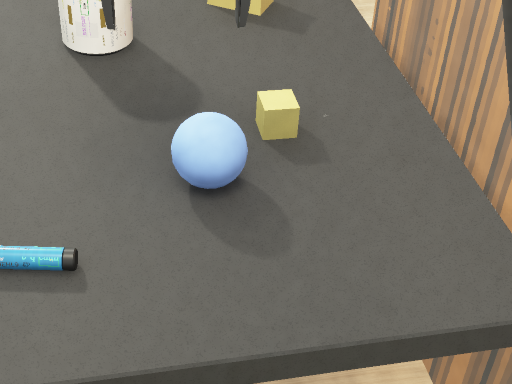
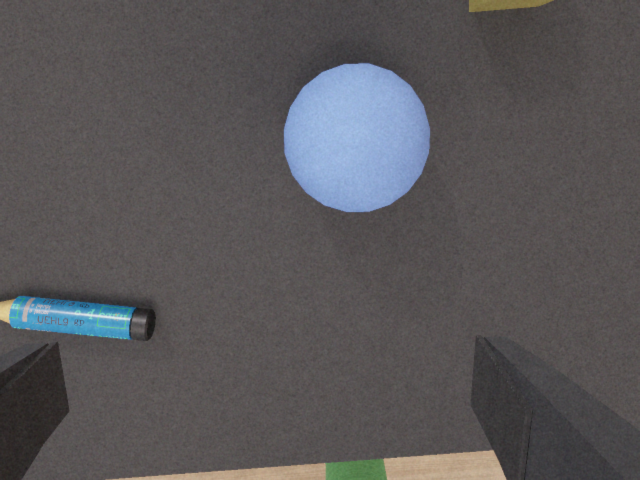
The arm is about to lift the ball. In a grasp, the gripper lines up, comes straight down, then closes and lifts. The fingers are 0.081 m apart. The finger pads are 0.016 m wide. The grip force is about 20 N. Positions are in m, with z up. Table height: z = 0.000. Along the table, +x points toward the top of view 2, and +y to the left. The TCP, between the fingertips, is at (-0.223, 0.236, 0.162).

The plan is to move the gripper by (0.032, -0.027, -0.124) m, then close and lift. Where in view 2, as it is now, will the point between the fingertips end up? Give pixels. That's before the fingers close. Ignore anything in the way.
(357, 148)

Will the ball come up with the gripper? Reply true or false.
true
